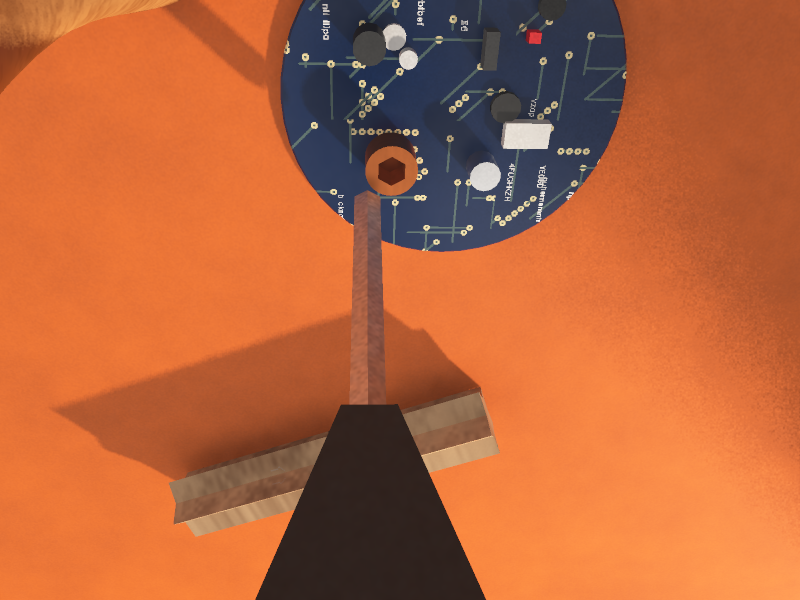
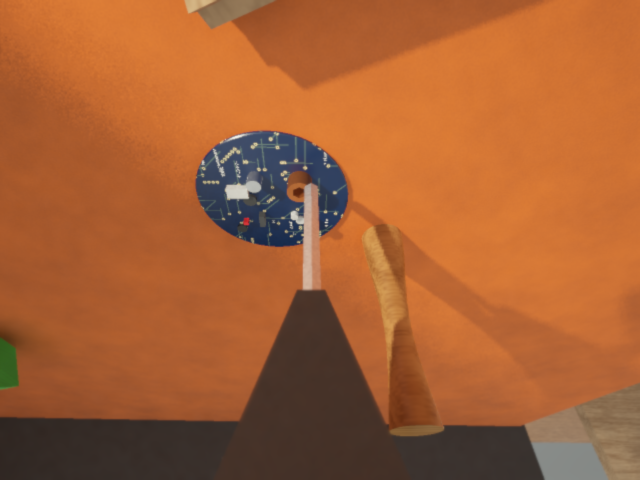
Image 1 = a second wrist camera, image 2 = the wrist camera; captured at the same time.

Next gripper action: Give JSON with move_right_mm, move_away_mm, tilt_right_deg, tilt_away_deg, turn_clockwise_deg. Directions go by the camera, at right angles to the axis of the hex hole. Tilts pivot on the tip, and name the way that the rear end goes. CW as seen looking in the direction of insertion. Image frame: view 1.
{"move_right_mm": 6.1, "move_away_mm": -5.5, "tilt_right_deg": 1, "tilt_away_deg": -8, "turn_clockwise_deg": 1}
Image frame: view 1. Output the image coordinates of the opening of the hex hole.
(391, 171)
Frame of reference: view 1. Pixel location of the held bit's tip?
(367, 201)
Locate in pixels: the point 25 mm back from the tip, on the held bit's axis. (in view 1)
(367, 268)
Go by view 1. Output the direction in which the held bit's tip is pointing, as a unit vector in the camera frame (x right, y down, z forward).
[-0.02, -0.67, 0.75]
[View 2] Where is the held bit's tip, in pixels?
(311, 188)
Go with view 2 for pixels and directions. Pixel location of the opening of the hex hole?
(299, 192)
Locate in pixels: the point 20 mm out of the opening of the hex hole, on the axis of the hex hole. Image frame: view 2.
(298, 222)
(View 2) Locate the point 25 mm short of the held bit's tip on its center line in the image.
(311, 222)
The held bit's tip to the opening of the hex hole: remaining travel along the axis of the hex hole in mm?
4 mm
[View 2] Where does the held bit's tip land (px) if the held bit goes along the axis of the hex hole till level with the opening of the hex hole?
(311, 183)
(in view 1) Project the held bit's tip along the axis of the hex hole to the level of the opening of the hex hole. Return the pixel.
(367, 194)
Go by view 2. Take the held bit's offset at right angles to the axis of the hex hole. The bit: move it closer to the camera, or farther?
Farther
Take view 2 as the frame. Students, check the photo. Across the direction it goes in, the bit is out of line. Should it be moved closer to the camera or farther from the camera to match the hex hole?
Farther
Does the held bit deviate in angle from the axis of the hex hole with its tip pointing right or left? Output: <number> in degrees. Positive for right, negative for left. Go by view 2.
0
